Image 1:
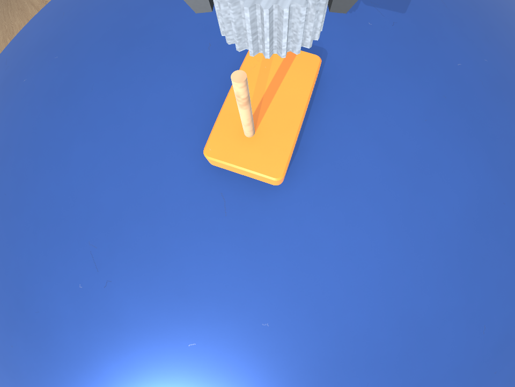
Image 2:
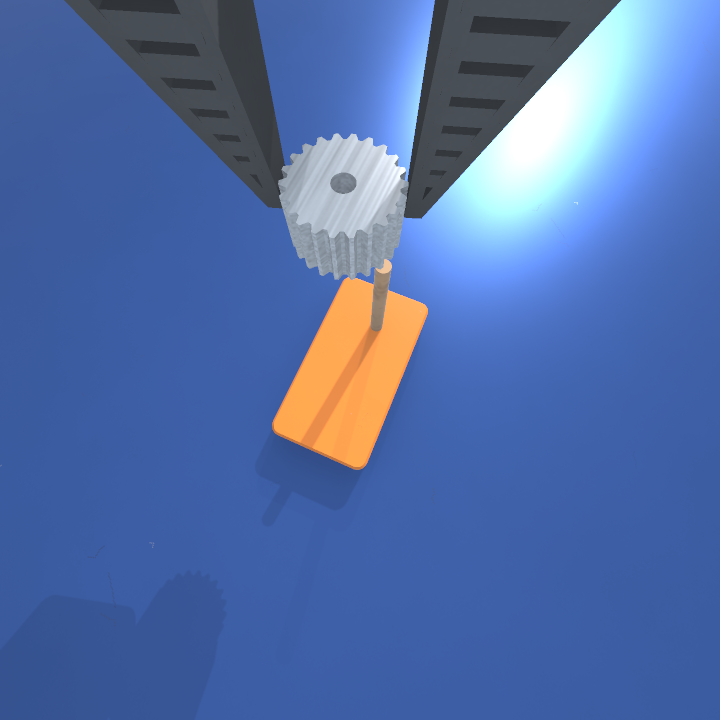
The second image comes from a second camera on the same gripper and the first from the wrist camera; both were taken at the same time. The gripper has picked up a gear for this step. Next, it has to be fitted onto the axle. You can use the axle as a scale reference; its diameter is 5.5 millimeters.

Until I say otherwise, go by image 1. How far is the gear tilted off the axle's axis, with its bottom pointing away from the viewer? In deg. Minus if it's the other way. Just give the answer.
0.0

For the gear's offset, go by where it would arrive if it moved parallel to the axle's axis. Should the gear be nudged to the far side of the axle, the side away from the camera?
No

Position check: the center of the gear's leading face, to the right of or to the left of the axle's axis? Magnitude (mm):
11.3 mm right

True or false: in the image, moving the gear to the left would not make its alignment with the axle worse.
True

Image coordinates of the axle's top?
(238, 76)

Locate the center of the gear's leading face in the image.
(270, 20)

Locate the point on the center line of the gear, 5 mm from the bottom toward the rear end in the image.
(270, 8)

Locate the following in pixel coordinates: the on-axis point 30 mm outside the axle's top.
(226, 10)

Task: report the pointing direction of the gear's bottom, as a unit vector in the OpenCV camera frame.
[0.05, 0.17, 0.98]

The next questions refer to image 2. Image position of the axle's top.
(383, 266)

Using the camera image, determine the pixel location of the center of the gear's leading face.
(346, 232)

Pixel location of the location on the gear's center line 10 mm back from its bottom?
(344, 204)

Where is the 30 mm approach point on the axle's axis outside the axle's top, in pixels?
(391, 197)

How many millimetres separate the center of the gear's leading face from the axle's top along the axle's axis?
21.6 mm

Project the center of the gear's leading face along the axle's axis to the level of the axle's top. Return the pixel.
(348, 275)

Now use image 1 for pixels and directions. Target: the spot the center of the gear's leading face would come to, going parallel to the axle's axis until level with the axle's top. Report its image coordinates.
(271, 65)

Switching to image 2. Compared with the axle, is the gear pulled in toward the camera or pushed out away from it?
Pulled in

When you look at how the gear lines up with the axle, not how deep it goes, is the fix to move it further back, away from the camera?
Yes
